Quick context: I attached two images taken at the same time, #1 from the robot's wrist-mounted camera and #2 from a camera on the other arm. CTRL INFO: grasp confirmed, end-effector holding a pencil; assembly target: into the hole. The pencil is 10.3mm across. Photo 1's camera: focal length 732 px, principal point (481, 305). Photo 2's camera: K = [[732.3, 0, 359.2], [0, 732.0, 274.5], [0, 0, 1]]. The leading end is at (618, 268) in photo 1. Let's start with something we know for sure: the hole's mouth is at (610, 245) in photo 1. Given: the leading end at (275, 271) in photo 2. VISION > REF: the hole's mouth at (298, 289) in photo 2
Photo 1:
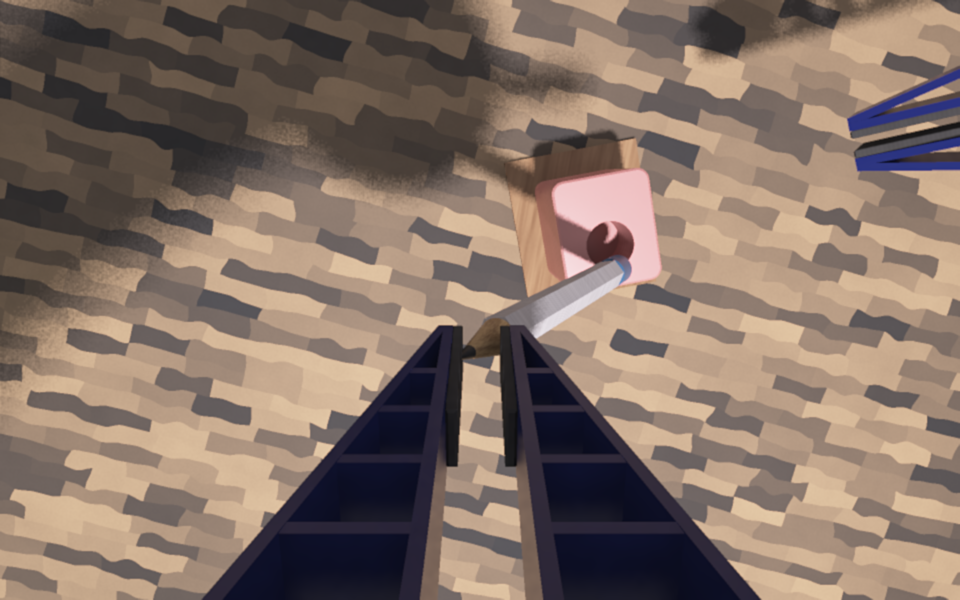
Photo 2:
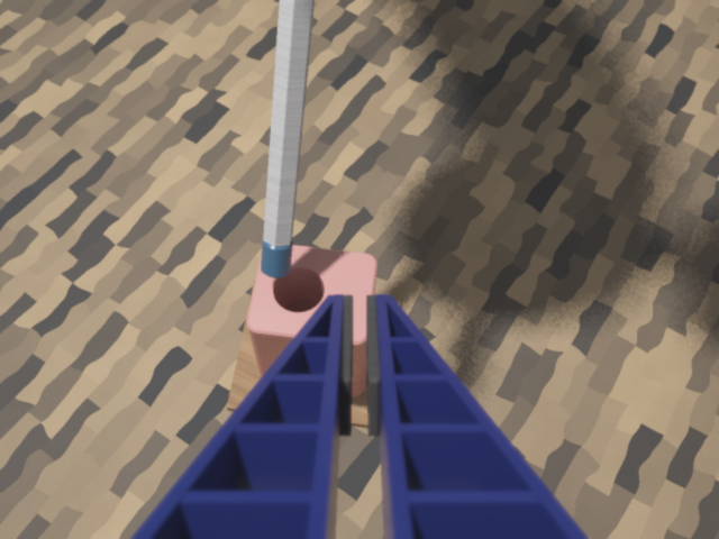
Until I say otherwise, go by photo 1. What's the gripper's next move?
Tilt the pencil's back end 28 deg right, pivoting on its leading end. Move the pencil 7.7 mm up in the image. Then guide it straight in.
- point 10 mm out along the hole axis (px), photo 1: (616, 247)
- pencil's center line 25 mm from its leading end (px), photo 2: (280, 207)
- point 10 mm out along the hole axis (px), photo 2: (297, 275)
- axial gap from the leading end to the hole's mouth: 10.4 mm
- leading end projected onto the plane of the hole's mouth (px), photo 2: (277, 286)
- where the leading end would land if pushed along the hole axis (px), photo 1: (612, 265)

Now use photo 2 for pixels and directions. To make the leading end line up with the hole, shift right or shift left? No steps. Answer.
right
